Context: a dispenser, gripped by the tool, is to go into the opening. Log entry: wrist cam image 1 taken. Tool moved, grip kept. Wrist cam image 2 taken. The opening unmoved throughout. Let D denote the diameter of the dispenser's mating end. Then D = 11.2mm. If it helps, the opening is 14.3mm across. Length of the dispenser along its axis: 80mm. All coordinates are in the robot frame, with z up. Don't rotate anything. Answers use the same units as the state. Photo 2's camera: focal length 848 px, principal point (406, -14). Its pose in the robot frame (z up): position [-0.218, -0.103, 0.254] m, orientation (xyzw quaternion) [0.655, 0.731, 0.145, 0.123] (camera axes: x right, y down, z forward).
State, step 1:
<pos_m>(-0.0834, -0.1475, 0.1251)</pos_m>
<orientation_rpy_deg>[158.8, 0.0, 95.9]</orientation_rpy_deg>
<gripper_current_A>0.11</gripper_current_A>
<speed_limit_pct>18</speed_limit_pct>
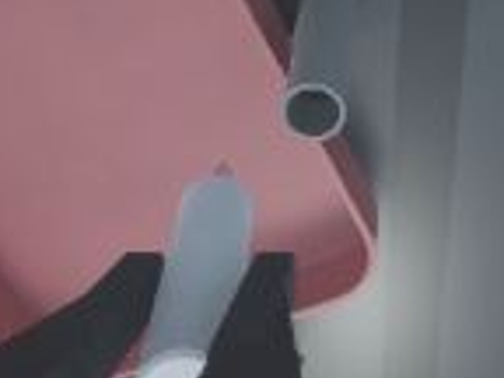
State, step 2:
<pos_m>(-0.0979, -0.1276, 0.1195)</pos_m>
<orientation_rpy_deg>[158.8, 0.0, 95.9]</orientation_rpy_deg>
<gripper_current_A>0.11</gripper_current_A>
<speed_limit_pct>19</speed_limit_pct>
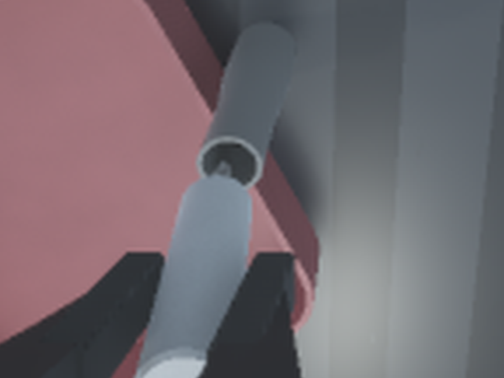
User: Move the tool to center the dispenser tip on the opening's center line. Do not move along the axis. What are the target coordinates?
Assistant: (-0.0946, -0.1271, 0.1195)
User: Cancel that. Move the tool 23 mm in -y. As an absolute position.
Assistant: (-0.0979, -0.1506, 0.1195)
